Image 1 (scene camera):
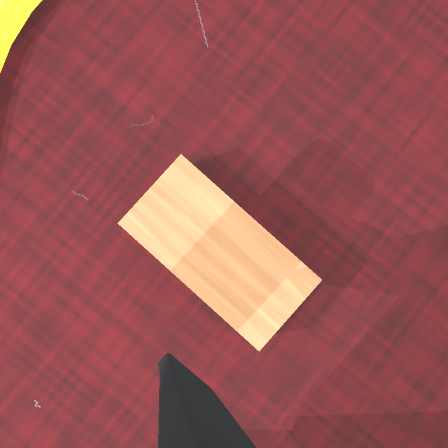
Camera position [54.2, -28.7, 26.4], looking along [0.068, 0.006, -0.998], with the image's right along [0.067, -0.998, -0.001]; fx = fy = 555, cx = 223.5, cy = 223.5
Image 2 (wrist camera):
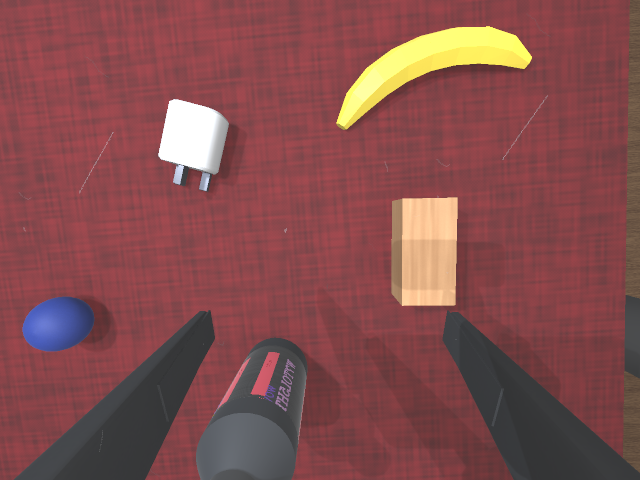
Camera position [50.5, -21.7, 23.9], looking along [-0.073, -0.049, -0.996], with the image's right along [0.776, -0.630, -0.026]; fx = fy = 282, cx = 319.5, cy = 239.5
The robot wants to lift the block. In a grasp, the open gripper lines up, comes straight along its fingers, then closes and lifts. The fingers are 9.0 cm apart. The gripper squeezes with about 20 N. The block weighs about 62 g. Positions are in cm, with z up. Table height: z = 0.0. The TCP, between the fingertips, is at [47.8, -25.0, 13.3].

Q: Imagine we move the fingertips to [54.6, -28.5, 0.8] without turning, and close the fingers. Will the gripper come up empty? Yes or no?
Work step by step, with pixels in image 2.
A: Open fingertips: [362, 248] and [474, 248]
Their height above the table: 0.8 cm
Way in: clear.
The fingers overlap it by 2.8 cm from their tips.
Width at the pads: 3.9 cm
Once gripped, the pads press on it head-on.
Weight: about 62 g
Center of mass: [421, 249]
The pads can hold that.
Answer: No

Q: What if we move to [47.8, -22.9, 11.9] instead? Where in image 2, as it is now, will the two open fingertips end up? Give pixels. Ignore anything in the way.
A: [193, 275] and [401, 275]

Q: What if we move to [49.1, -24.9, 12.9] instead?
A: [238, 299] and [464, 300]
